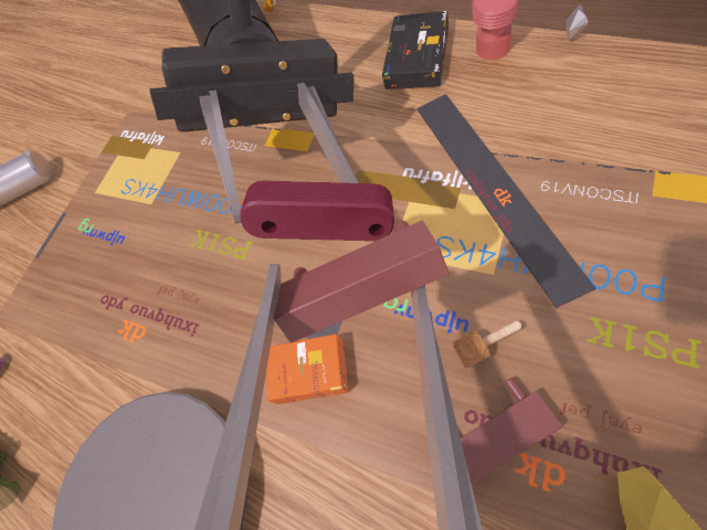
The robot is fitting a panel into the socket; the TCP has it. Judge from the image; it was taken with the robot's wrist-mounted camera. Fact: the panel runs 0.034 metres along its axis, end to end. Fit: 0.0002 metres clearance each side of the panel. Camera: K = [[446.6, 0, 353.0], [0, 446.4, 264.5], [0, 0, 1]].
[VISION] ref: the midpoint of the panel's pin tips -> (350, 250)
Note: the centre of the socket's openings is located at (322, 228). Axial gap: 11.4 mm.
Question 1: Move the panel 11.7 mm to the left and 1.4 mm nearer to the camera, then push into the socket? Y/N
No. Tilt the panel's back end 6° to the left and 14° further from the camera, pivoting on its leading end. Turn it 25° clockwise, as seen from its back end. Then make that move, and push it straight in.
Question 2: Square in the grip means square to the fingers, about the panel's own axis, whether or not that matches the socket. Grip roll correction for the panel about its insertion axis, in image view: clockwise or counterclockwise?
clockwise
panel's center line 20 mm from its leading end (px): (356, 275)
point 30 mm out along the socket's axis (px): (318, 278)
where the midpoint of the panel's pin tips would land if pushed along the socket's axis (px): (350, 232)
